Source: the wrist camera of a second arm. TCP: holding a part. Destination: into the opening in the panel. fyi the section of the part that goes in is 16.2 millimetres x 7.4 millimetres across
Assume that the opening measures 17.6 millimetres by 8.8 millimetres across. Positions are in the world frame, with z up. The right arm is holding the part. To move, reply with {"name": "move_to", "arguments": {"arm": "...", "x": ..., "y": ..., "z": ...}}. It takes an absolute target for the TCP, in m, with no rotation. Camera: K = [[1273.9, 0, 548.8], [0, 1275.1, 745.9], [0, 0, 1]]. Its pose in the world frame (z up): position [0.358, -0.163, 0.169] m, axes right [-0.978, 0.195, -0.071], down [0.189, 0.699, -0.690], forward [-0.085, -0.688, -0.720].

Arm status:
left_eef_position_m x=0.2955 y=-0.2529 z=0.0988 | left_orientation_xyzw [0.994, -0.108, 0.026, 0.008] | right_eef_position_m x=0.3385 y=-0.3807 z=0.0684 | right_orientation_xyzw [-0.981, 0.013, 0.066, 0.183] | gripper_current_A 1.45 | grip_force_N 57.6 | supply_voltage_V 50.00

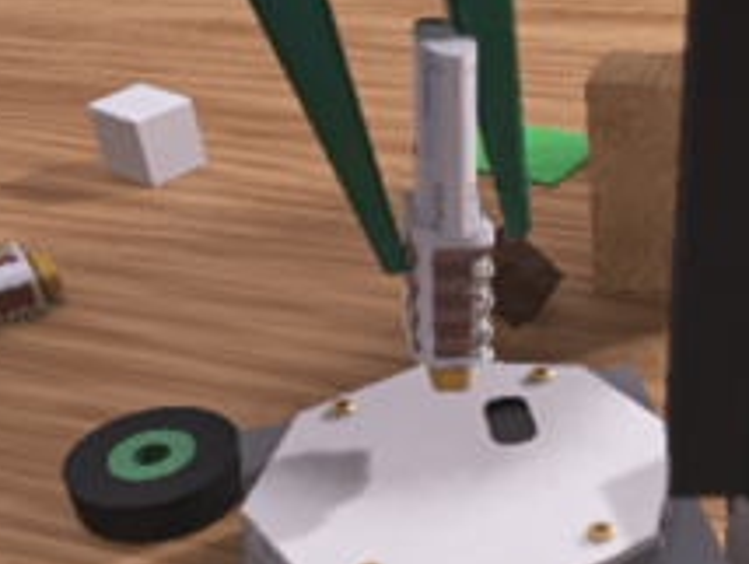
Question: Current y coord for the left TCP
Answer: -0.2529 m
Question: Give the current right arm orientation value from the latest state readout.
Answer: [-0.981, 0.013, 0.066, 0.183]
